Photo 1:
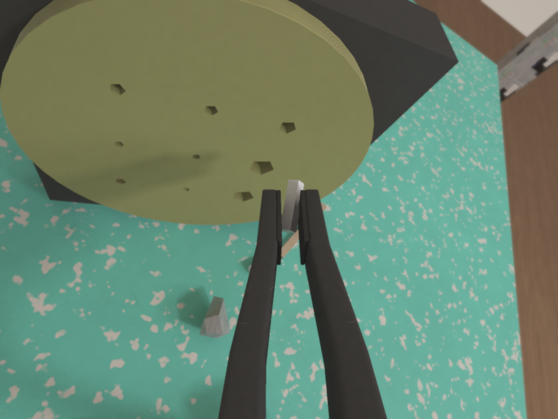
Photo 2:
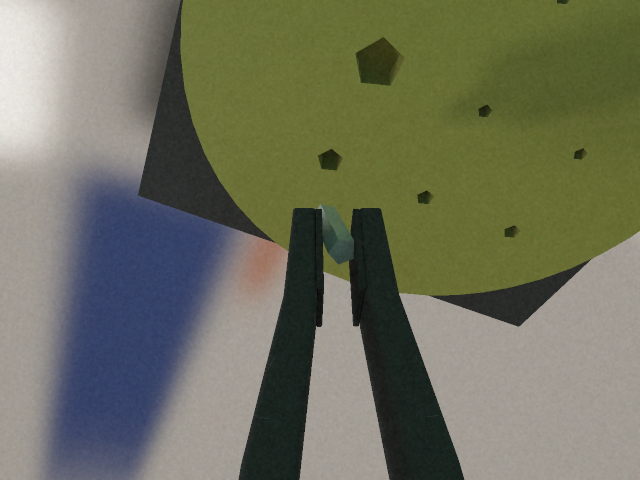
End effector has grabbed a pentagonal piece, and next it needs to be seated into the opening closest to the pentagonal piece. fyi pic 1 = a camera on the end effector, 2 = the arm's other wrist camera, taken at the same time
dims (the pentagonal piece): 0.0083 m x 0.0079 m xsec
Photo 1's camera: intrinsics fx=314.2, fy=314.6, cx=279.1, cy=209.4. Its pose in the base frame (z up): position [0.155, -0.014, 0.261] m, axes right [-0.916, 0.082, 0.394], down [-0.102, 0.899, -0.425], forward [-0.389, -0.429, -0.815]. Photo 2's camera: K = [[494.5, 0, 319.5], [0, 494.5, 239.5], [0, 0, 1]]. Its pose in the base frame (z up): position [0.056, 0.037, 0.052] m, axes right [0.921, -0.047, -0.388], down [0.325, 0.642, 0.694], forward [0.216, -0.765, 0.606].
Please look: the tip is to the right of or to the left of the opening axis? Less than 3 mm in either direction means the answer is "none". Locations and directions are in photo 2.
none
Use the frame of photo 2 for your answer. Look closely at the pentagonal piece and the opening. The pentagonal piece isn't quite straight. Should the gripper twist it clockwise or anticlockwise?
clockwise
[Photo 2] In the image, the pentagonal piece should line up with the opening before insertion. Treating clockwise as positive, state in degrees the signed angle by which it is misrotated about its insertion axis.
-22°
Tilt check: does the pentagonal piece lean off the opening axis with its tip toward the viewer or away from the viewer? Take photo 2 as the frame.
Away
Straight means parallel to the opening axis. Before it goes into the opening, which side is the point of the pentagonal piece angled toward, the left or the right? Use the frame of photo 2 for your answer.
It's angled toward the left.
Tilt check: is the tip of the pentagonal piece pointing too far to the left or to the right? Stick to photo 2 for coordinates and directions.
left
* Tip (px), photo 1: (295, 182)
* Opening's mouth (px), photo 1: (287, 127)
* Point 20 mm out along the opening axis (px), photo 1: (291, 158)
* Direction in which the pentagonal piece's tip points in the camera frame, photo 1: [0.17, -0.96, 0.23]
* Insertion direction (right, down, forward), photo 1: [-0.08, -0.90, 0.43]
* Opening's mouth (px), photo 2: (330, 160)
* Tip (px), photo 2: (324, 215)
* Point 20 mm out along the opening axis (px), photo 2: (328, 190)
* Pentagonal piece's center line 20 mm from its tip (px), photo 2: (339, 243)
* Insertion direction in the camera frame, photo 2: [0.05, -0.64, 0.77]
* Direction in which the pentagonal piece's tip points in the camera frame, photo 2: [-0.20, -0.46, 0.86]
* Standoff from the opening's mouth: 34.4 mm
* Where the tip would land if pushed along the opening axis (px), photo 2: (328, 160)
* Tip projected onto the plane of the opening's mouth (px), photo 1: (288, 127)
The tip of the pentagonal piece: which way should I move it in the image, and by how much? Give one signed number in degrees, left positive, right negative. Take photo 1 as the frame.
16°
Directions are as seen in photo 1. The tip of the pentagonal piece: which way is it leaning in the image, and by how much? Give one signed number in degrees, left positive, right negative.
-16°
